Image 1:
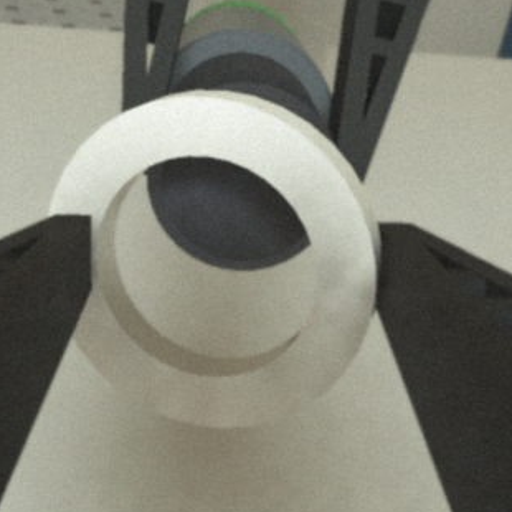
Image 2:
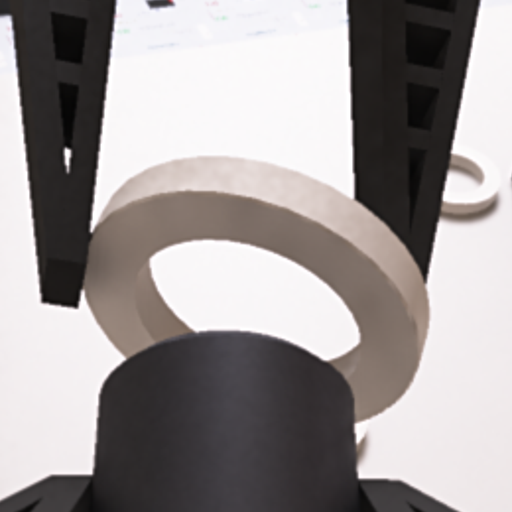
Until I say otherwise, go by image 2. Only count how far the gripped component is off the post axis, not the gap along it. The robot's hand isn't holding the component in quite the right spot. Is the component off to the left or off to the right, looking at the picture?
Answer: It's off to the right.
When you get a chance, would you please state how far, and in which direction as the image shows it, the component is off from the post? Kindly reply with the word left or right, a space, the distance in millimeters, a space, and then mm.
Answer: right 1.9 mm
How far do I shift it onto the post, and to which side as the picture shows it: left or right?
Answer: 1.9 mm to the left
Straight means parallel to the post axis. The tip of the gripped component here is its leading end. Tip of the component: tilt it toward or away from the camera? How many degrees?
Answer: Away, 4°
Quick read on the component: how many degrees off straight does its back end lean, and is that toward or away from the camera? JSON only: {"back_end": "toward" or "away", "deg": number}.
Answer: {"back_end": "away", "deg": 4}
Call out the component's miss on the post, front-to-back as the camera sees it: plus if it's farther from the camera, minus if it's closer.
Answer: +6.2 mm
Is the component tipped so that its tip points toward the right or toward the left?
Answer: Its tip points toward the left.
